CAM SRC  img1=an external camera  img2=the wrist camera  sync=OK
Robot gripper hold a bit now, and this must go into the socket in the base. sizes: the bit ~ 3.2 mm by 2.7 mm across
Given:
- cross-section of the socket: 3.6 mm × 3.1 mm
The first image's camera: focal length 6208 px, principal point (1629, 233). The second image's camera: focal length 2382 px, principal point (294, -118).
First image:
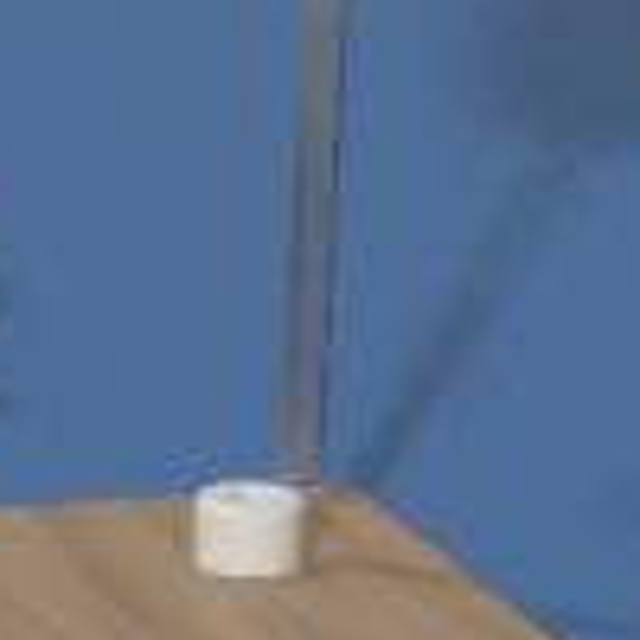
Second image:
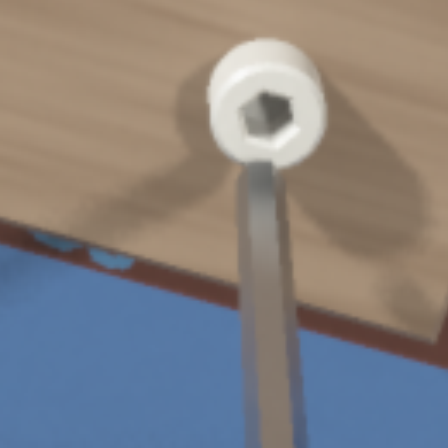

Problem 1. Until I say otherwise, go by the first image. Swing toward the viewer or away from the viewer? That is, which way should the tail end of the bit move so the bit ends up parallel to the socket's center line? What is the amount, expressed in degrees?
1° away
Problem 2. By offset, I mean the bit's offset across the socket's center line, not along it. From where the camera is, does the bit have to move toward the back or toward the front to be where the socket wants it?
front
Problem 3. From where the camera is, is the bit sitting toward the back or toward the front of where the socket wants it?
back
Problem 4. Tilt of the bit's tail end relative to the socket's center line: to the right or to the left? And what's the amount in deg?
0°
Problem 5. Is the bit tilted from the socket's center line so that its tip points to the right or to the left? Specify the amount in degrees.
0°
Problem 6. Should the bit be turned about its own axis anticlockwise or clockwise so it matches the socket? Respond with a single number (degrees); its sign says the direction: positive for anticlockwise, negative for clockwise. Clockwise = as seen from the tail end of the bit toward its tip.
-20
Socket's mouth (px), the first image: (251, 494)
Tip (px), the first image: (300, 474)
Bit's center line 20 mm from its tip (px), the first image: (315, 196)
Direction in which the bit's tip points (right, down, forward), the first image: [-0.10, 0.97, 0.24]
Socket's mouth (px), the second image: (268, 119)
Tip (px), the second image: (260, 179)
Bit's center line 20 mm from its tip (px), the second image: (268, 319)
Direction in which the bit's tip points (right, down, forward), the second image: [-0.04, -0.27, 0.96]
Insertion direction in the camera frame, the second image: [-0.06, -0.27, 0.96]
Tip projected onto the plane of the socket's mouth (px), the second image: (259, 173)
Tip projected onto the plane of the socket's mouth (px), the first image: (299, 489)
